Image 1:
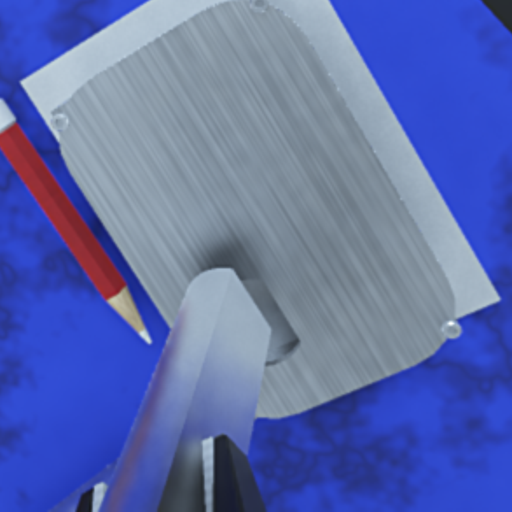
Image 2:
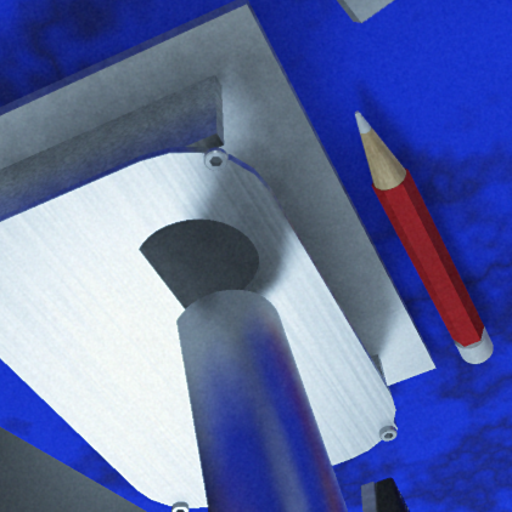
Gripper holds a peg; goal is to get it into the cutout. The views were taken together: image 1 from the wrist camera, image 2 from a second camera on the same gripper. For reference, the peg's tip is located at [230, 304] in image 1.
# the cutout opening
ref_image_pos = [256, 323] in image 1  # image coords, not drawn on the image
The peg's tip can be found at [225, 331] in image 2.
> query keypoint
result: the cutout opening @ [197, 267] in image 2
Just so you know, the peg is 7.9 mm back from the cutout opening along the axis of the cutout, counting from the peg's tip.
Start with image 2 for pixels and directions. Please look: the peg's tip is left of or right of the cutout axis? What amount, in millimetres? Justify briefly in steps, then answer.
Leading end at [225, 331], cutout at [197, 267]
Gap along the axis ≈ 7.9 mm
Pushed straight in, it lands at [224, 303]
Its miss has a component of 26.6 px right
Scale that way ≈ 4.89 px/mm
Offset = 26.6 / 4.89 = 5.4 mm
=> 5.4 mm right

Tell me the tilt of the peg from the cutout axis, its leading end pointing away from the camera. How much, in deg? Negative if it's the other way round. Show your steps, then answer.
If it were straight, the peg would be seen about 47° from end-on
It's seen about 41° from end-on
Its tail end leans 47 - 41 = 6° towards the camera, so its leading end points away from the camera
=> 6

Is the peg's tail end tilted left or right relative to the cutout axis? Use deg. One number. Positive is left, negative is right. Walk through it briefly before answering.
Leading end at [225, 331]
30 mm back along its center line: [254, 447]
If it were straight, that would be at [230, 462]
The difference has a component of 24.5 px right
At about 5.93 px/mm, that's 24.5 / 5.93 = 4.1 mm
Its tail end leans asin(4.1 / 30) = 8° that way, so its leading end points left
=> -8

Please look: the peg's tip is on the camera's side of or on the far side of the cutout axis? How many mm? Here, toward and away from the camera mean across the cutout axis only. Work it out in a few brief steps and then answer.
Image 2: leading end at [225, 331], cutout at [197, 267]
Image 1: leading end at [230, 304], cutout at [256, 323]
Let g be the gap along the axis, d the offset away from image 2's camera, and s the offset to the right in image 2
s ≈ 5.4 mm
In image 2 it looks 12.8 mm out along the axis: 0.67 g + 0.74 d - 0.02 s = 12.8
In image 1 it looks -4.0 mm out along the axis: 0.53 g - 0.84 d + 0.08 s = -4.0
Solving: g = 7.9 mm, d = 10.3 mm
=> 10.3 mm to the far side

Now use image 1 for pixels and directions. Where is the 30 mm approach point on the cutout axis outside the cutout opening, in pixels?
[253, 401]

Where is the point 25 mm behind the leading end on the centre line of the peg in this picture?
[209, 378]

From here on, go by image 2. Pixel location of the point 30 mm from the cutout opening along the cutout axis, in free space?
[196, 387]

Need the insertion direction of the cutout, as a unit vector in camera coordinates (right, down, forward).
[-0.11, -0.56, 0.82]

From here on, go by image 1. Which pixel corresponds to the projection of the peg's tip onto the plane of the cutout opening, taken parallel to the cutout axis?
[232, 288]
